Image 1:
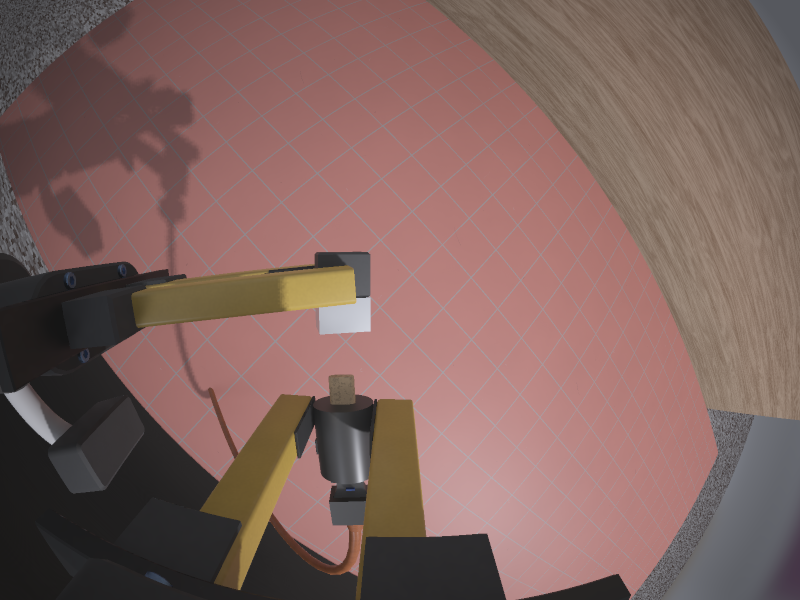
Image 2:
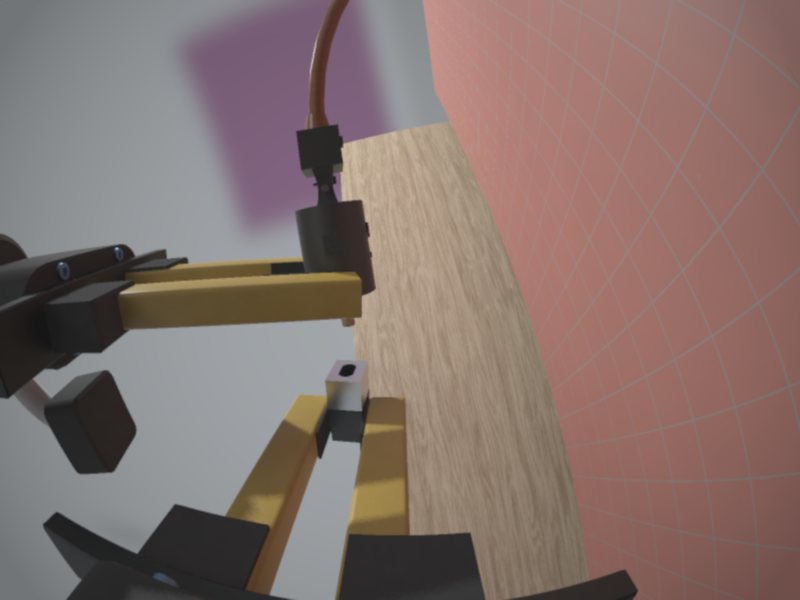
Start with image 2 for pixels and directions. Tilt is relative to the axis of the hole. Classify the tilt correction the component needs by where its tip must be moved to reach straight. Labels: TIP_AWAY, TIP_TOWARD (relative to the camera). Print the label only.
TIP_AWAY

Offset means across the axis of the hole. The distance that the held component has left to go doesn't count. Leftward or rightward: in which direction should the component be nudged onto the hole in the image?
Leftward

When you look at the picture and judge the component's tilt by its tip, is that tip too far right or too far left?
The tip is too far right.

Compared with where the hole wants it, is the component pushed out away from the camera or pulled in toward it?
Pulled in

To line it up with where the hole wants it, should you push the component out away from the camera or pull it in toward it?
Push out

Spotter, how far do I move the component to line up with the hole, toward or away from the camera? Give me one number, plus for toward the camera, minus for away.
-1.0 mm
